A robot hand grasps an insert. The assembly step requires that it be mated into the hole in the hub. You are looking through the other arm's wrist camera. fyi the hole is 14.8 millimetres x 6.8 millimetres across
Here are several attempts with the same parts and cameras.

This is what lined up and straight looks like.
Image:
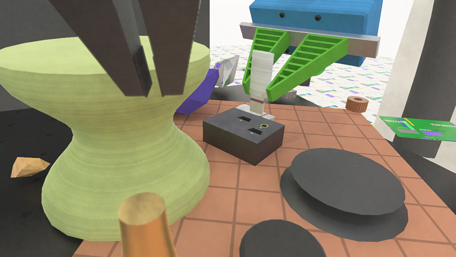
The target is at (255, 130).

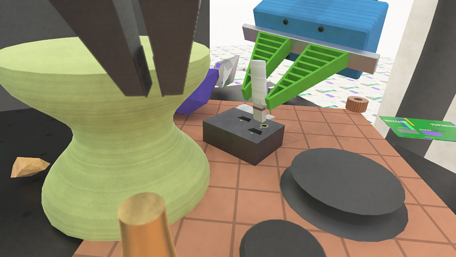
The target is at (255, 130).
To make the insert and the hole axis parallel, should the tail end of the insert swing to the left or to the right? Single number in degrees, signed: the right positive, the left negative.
8
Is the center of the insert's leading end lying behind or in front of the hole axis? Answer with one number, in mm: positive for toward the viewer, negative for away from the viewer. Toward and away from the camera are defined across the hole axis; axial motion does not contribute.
2.0

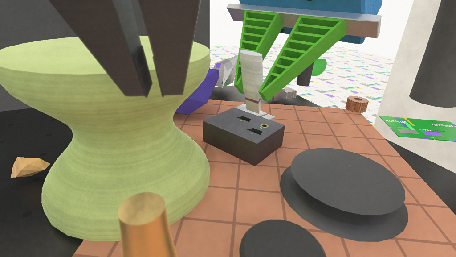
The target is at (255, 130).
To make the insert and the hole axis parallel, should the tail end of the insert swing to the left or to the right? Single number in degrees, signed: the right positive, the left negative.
7
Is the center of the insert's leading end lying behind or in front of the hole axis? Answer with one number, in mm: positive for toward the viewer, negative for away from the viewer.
4.2

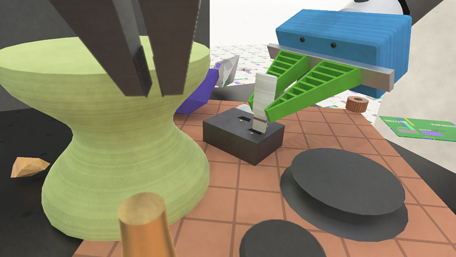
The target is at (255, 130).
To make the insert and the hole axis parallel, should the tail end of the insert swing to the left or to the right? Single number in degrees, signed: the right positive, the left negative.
-1
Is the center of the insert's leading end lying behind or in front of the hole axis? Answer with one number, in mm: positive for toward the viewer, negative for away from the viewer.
-1.3

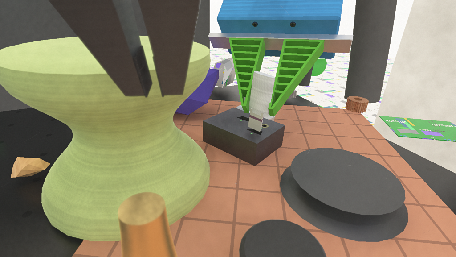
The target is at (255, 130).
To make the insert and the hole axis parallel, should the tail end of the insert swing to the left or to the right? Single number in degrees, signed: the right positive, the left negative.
-3
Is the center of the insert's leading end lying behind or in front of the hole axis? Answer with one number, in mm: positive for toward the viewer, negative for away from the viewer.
-2.3

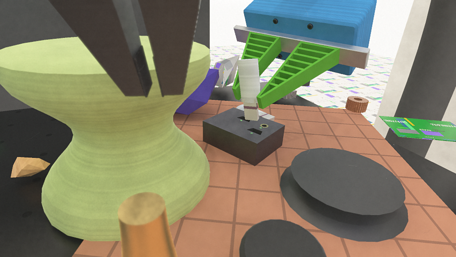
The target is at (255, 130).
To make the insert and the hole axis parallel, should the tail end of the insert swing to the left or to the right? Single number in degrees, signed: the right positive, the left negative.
10
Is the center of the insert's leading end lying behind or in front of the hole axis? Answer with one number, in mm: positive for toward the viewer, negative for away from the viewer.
3.3

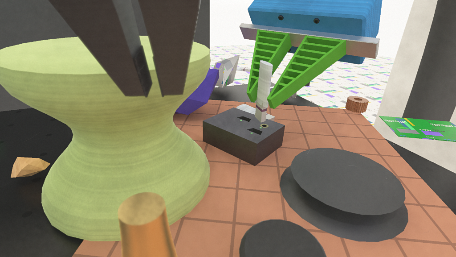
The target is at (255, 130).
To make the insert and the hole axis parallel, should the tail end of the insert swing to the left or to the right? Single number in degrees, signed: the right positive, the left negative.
0
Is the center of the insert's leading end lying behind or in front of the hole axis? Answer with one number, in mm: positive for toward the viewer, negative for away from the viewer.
-6.0

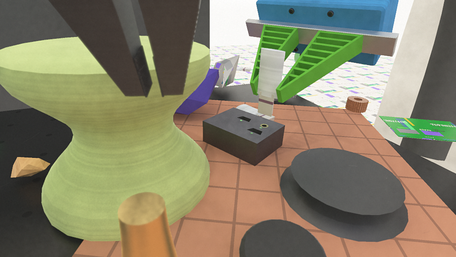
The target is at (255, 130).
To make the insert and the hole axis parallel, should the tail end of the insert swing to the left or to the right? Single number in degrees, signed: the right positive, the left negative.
0
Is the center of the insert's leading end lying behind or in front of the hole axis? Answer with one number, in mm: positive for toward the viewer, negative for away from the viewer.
11.3
